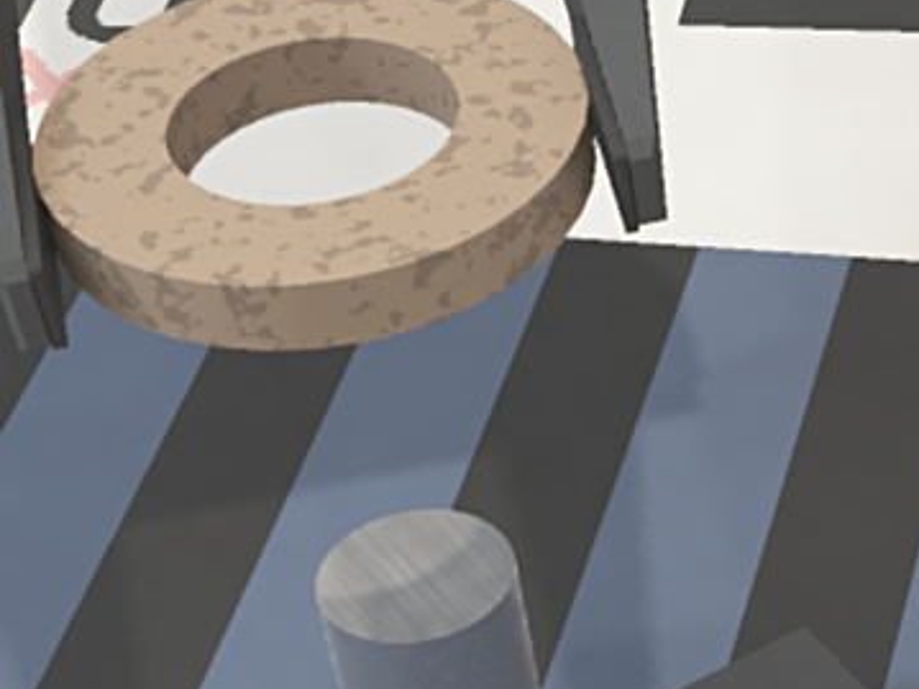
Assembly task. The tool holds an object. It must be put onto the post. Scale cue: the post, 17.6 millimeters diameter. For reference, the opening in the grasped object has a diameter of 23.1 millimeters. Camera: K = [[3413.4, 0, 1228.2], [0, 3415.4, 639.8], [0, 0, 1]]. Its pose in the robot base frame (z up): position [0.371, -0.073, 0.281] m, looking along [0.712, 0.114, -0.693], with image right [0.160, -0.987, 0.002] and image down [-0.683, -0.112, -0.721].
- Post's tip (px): [415, 574]
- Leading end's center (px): [327, 184]
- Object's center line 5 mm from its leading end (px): [316, 133]
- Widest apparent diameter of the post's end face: 201 px
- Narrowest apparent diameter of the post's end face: 130 px
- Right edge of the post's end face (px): [513, 554]
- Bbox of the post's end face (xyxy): [316, 509, 514, 643]
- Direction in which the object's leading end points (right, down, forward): [0.00, 0.72, 0.69]
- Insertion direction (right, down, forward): [0.00, 0.72, 0.69]
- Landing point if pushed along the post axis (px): [411, 560]
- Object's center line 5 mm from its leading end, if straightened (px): [316, 133]
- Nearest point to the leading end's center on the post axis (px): [332, 198]
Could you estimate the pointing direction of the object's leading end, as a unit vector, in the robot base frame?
[0.00, 0.00, -1.00]
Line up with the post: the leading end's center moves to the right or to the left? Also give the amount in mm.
0 mm
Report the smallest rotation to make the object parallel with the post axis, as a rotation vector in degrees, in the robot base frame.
[0, 0, 0]
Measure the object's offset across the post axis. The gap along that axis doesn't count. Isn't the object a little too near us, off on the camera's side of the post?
No
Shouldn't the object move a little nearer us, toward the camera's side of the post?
Yes
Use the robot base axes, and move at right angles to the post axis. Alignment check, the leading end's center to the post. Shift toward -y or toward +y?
-y
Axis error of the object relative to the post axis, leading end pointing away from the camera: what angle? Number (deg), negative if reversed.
0
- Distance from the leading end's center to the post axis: 2 mm
